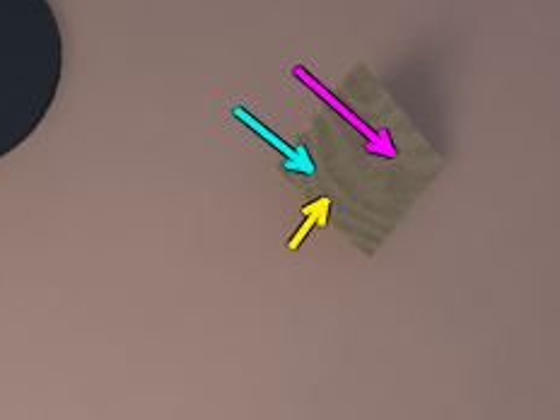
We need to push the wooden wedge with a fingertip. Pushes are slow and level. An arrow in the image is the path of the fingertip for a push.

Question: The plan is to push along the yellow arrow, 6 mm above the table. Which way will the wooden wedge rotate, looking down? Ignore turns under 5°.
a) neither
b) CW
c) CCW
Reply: a

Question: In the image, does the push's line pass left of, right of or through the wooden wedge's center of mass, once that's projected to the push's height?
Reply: Through it

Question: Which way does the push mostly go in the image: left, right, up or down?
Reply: up

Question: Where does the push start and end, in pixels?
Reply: From (292, 246) to (325, 201)
